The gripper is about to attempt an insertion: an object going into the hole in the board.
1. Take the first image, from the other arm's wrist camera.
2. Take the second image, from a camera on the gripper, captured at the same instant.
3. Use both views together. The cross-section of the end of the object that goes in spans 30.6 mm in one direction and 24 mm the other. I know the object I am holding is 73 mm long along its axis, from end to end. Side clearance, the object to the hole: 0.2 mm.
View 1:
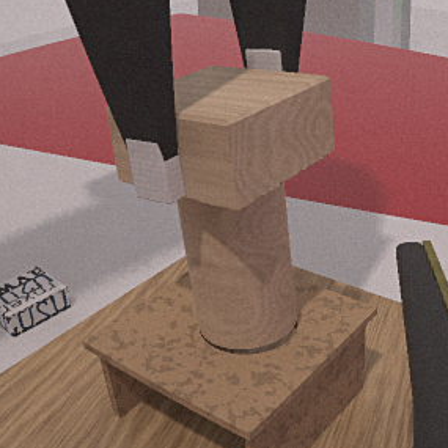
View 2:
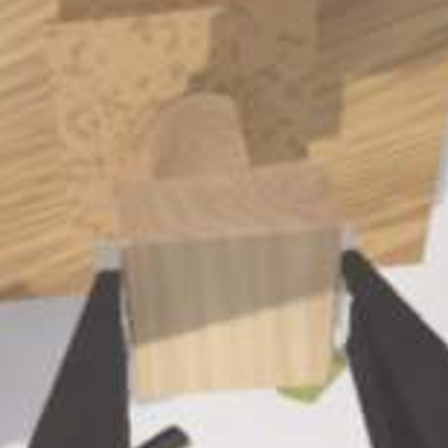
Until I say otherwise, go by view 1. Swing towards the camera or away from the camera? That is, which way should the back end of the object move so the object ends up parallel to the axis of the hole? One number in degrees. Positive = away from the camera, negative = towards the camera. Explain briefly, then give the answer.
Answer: If it were straight, the object would be seen about 54° from end-on
It's seen about 56° from end-on
Its back end leans 56 - 54 = 2° away from the camera, so its leading end points towards the camera
So: -2

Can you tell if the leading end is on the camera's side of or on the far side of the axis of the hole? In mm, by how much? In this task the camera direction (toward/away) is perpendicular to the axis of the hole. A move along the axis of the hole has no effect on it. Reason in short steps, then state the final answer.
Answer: View 1: leading end at (247, 319), hole at (248, 322)
View 2: leading end at (201, 145), hole at (200, 141)
Let g be the gap along the axis, d the offset away from view 1's camera, and s the offset to the right in view 1
s ≈ -0.1 mm
In view 1 it looks 1.2 mm out along the axis: 0.8 g + 0.6 d = 1.2
In view 2 it looks 0.8 mm out along the axis: 0.54 g - 0.47 d + 0.7 s = 0.8
Solving: g = 1.6 mm, d = -0.1 mm
So: camera's side, 0.1 mm

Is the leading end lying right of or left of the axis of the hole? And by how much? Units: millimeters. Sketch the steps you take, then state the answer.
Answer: Leading end at (247, 319), hole at (248, 322)
Gap along the axis ≈ 1.5 mm
Pushed straight in, it lands at (248, 323)
Its miss has a component of 0.3 px left
Scale that way ≈ 3.21 px/mm
Offset = 0.3 / 3.21 = 0.1 mm
So: left, 0.1 mm
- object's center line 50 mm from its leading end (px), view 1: (227, 169)
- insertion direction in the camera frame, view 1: [0.00, 0.90, 0.43]
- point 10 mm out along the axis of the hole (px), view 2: (204, 162)
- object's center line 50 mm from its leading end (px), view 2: (220, 253)
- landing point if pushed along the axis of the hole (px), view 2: (200, 141)

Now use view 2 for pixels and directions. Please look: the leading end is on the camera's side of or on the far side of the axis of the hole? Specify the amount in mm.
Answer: 0.0 mm
